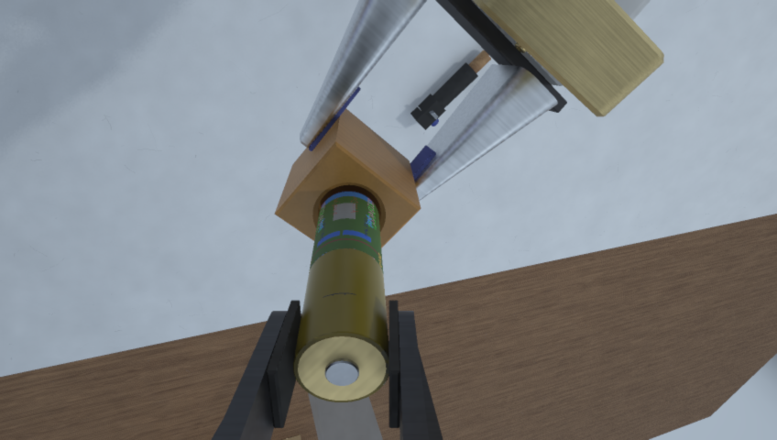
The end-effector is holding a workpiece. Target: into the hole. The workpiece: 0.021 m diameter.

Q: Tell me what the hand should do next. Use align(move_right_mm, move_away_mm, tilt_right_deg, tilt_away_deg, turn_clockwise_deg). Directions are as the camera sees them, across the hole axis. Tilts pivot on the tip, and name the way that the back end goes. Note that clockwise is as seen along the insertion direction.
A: align(0.1, 0.0, 0, 0, 0)
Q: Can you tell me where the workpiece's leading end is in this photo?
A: [349, 218]
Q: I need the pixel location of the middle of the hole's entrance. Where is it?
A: [349, 216]
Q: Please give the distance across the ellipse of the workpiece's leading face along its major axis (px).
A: 60
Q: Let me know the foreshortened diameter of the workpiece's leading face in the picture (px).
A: 53
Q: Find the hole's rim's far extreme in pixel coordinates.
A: [347, 243]
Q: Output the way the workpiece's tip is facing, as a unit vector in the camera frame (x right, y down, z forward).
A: [-0.06, -0.47, 0.88]
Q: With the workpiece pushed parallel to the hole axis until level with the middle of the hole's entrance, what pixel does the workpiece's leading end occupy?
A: [349, 216]
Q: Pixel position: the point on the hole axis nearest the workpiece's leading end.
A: [349, 218]
